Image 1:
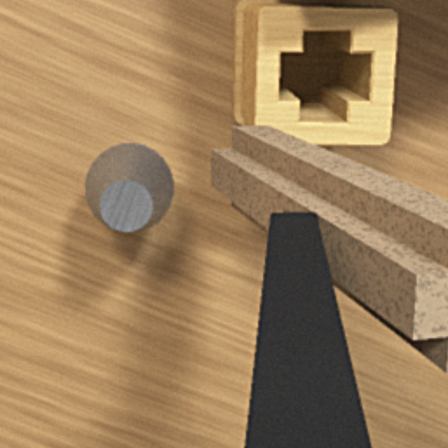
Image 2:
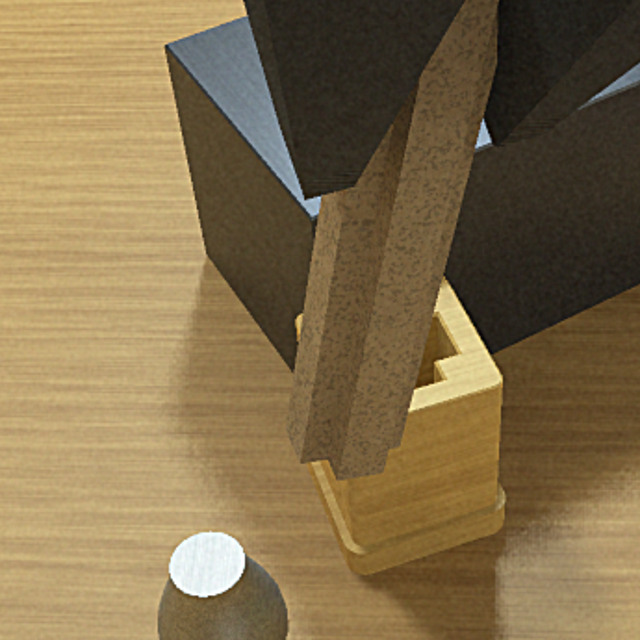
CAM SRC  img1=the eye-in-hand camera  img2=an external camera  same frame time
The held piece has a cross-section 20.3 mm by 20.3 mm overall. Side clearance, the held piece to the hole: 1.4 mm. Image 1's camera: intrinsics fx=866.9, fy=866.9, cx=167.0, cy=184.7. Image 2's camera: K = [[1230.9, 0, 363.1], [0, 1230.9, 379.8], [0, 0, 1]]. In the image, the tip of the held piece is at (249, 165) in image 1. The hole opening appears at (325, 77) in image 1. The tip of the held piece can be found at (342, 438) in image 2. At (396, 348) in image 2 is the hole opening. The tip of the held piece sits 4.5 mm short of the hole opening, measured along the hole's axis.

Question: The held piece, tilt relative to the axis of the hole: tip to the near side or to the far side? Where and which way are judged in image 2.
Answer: near side

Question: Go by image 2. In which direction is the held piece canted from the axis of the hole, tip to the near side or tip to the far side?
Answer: near side

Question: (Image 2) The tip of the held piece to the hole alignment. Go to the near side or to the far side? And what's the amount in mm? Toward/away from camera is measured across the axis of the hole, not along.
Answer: 26 mm to the far side

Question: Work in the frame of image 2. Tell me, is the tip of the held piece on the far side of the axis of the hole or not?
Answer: no

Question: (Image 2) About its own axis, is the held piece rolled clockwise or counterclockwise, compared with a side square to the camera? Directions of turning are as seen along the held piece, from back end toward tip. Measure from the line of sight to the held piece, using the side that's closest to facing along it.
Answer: counterclockwise

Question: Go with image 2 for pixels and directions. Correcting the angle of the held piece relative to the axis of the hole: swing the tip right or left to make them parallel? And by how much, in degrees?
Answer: 12 degrees right

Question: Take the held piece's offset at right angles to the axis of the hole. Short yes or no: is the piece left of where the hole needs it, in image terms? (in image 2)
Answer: Yes

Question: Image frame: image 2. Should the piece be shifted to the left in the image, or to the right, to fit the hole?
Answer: It should be shifted to the right.
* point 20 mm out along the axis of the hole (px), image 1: (341, 86)
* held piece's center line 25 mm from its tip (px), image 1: (283, 186)
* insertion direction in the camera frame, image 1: [0.00, -0.22, 0.98]
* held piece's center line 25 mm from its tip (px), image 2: (362, 342)
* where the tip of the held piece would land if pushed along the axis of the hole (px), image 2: (344, 452)
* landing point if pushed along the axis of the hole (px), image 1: (247, 162)
